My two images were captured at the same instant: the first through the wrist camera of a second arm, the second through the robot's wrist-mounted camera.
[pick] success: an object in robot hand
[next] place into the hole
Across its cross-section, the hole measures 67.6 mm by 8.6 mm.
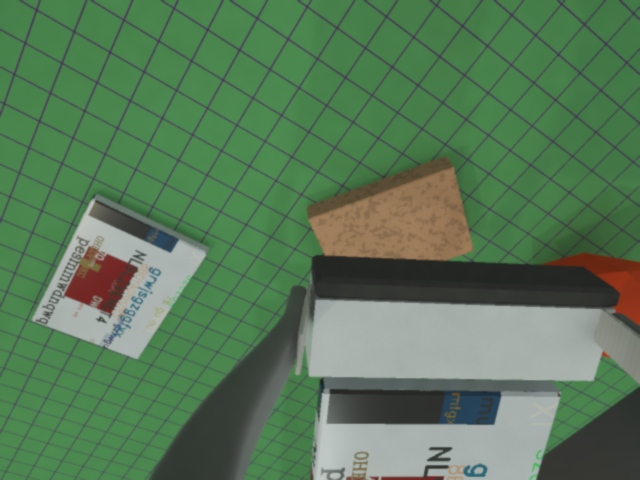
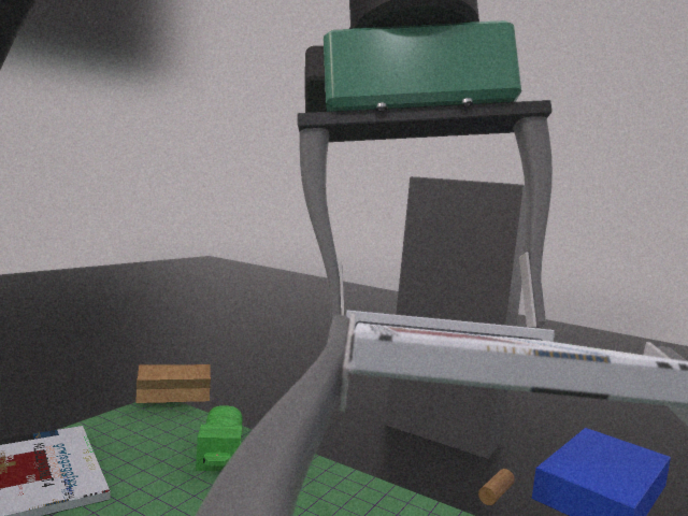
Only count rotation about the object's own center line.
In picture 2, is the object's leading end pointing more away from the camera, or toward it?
away
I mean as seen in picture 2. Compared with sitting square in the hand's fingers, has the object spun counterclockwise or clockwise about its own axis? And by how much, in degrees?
0 degrees
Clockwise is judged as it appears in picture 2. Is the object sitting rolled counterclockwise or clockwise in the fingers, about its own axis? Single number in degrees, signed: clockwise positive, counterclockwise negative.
0
